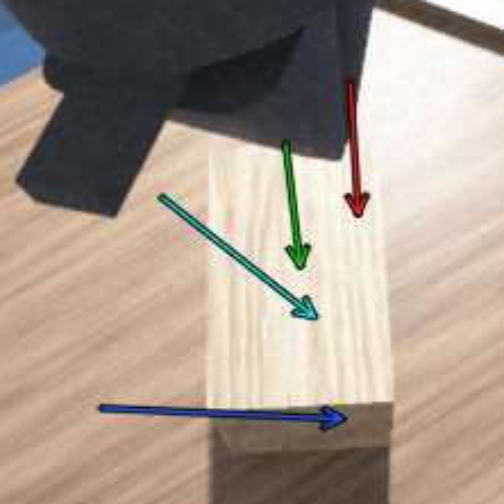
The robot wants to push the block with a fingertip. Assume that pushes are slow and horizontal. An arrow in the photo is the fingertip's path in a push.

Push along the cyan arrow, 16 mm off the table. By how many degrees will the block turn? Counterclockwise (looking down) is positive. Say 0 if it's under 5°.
-23
